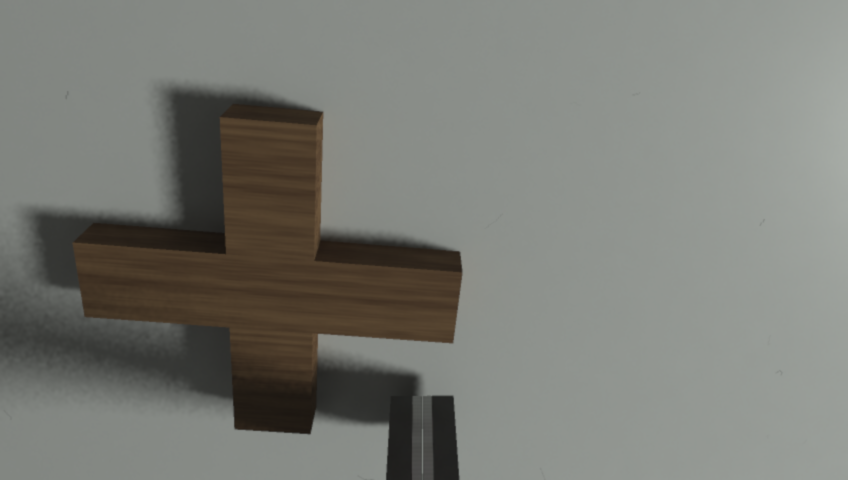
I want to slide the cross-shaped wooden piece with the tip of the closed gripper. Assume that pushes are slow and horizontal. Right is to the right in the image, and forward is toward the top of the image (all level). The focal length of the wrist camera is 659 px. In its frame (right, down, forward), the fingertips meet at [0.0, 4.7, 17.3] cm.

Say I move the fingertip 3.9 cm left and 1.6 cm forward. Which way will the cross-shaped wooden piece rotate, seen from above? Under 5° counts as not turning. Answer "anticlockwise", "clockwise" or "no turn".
clockwise
